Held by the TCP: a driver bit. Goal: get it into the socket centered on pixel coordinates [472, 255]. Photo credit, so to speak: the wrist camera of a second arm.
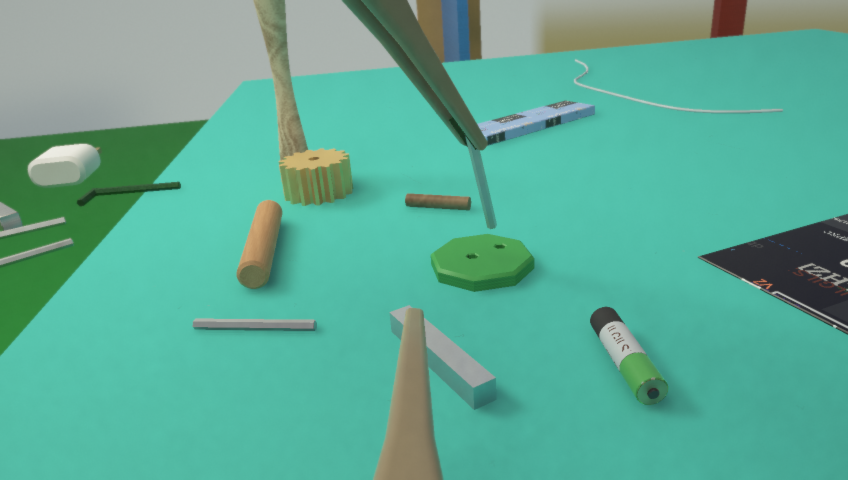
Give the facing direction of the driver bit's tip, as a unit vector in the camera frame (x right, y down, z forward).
[0.25, 0.80, 0.54]

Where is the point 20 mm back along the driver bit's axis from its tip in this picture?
(483, 188)

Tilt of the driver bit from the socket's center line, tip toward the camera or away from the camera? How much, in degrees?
10° away

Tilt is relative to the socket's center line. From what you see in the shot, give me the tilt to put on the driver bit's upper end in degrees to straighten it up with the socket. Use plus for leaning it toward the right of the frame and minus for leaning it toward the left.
10°

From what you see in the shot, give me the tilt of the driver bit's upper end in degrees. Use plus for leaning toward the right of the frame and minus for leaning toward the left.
-10°

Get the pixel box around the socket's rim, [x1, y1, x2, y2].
[466, 253, 477, 258]

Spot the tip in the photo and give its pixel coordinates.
(492, 226)

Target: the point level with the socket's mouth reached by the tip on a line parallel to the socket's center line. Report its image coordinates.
(493, 255)

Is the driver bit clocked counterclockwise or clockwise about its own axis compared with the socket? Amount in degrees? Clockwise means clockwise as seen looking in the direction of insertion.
Hard to tell from this view: somewhere between 17° clockwise and 29° counterclockwise. I'd look again from closer, or from another side.

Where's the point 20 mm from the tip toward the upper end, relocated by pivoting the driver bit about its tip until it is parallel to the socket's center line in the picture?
(491, 184)
